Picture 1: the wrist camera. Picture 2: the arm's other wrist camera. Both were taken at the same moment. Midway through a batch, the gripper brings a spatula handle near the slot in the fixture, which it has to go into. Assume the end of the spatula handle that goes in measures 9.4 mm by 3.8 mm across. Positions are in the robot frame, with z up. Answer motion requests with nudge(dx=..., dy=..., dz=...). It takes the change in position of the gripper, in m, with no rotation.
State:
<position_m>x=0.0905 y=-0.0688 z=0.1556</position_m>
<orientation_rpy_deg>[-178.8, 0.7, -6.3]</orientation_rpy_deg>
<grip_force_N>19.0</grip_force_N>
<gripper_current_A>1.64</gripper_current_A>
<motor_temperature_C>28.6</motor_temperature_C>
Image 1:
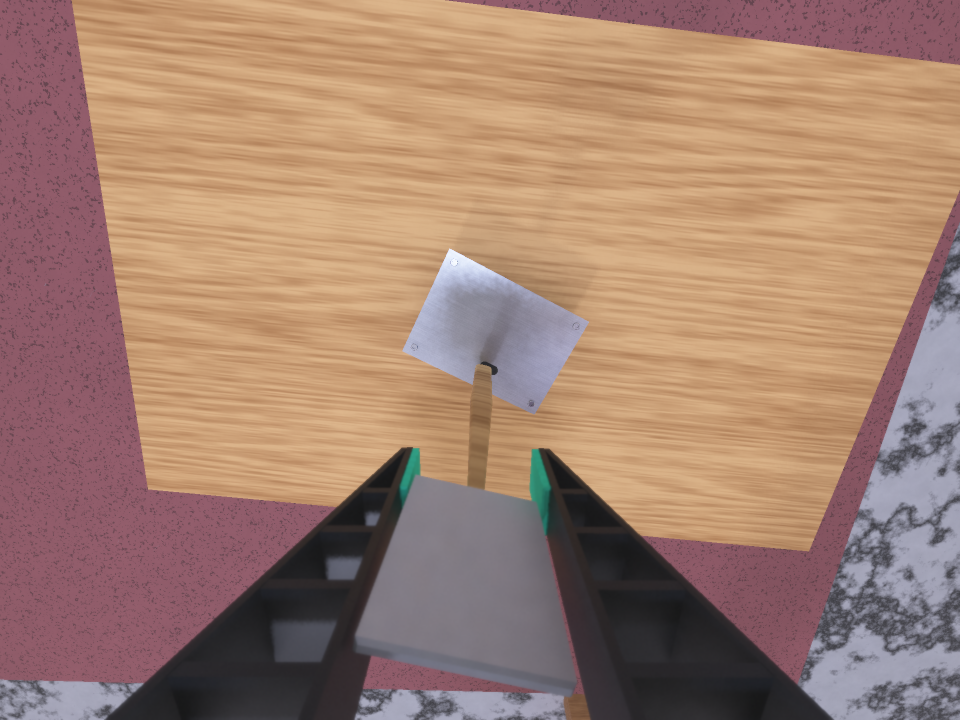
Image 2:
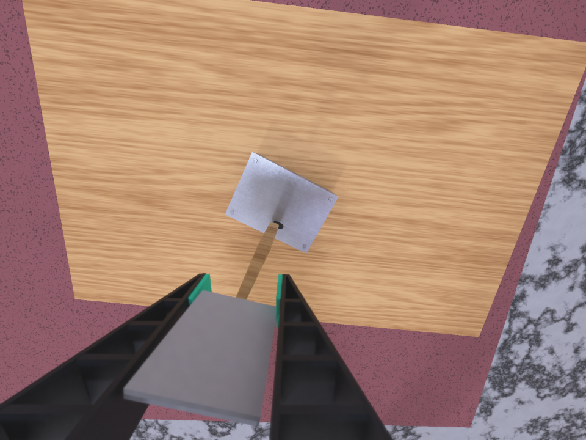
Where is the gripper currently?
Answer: x=0.0905 y=-0.0688 z=0.1556
